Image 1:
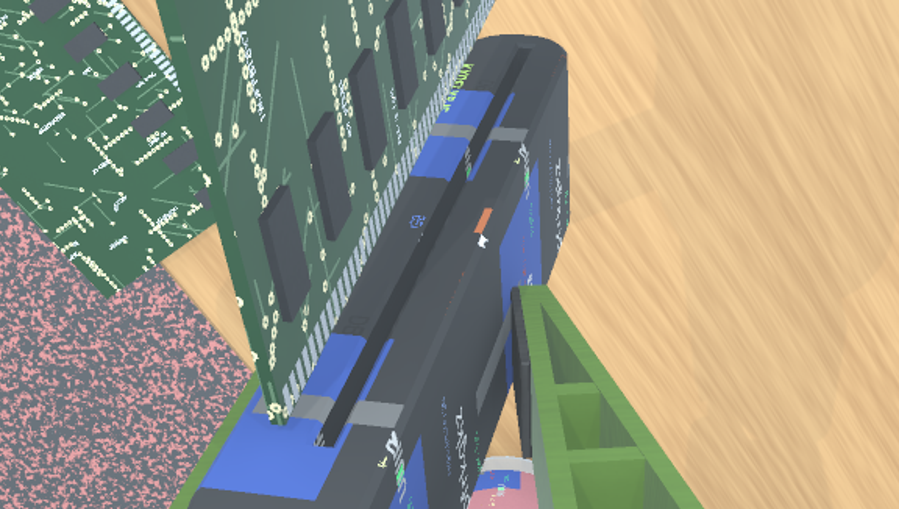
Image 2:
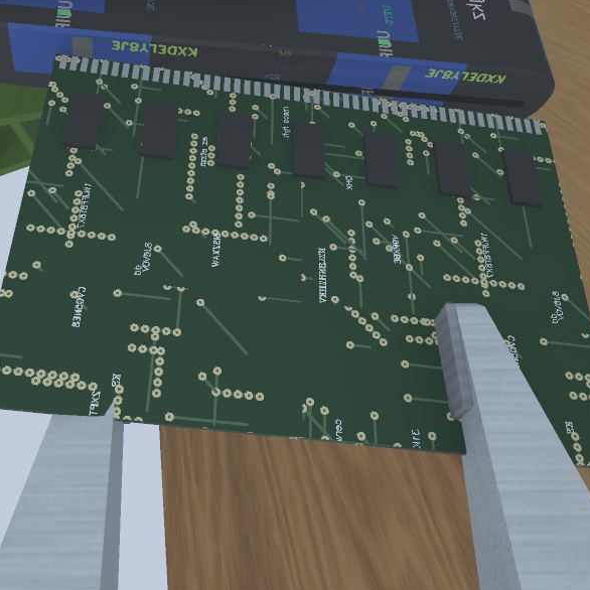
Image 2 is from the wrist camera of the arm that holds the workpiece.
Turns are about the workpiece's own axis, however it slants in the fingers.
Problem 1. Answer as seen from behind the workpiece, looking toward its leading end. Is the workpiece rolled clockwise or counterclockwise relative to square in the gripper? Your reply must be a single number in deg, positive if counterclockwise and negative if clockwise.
-9.3
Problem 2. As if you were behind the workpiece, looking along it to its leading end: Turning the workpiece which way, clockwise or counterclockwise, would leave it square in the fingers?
Counterclockwise
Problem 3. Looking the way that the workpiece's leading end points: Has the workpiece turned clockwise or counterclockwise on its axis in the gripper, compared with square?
Clockwise
